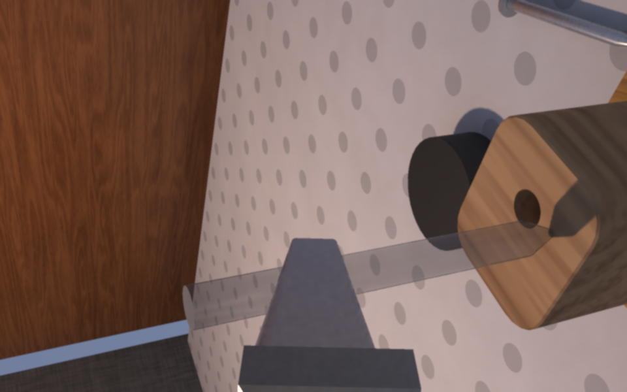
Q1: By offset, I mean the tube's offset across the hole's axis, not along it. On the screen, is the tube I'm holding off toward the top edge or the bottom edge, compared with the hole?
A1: bottom

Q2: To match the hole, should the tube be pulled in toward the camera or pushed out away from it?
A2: Pushed out

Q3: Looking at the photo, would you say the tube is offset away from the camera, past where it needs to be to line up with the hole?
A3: No

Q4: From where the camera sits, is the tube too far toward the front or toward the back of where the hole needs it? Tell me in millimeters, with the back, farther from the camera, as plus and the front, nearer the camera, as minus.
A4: -7 mm
